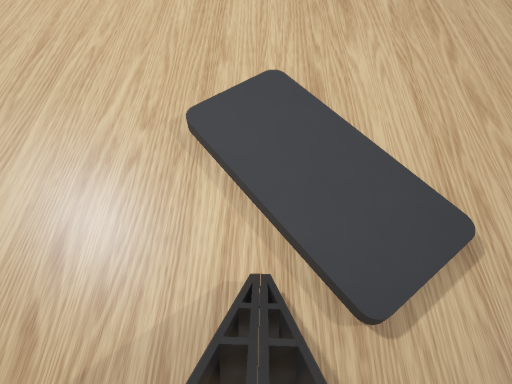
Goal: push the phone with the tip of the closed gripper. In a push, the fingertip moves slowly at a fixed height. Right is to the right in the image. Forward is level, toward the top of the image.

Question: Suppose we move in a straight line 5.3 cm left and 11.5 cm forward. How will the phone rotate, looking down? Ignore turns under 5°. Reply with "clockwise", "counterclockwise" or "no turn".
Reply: no turn

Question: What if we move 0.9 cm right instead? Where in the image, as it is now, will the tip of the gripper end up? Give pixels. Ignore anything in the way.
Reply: (279, 283)

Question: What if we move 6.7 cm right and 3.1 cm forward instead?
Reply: (390, 225)
